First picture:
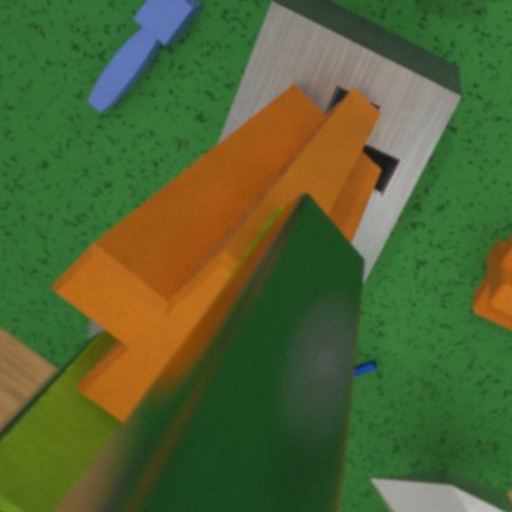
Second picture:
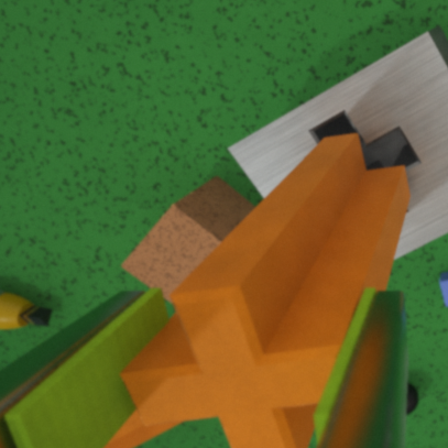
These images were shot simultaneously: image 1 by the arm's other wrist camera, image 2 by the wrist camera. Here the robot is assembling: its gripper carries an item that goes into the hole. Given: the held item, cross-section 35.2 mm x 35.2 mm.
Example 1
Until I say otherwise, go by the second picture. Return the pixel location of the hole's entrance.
[360, 172]
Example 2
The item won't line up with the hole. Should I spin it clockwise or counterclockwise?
Spin it 21° counterclockwise.
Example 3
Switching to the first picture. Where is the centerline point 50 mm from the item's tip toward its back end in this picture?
[276, 207]
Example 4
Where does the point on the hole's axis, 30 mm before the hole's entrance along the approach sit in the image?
[311, 188]
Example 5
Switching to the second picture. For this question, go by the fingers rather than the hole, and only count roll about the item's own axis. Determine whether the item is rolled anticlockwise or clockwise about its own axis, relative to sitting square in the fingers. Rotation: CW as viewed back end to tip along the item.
Anticlockwise
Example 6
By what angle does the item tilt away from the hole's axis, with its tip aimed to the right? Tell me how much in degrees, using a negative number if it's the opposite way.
-2
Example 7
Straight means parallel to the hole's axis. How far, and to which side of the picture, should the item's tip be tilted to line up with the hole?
2° to the right
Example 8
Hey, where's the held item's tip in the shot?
[354, 187]
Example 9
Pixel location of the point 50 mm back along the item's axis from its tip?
[316, 254]
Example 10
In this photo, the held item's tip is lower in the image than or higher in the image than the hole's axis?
Lower
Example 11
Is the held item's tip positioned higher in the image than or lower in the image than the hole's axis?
Lower
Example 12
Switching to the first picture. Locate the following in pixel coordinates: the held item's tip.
[327, 138]
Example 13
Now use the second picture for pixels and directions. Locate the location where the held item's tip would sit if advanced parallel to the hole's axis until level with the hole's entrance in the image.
[355, 185]
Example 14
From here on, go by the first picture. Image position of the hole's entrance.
[333, 152]
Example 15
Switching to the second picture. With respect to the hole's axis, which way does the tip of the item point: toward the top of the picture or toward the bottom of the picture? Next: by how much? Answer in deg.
0°
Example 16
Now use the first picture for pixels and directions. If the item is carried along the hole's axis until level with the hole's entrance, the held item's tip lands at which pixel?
[328, 136]
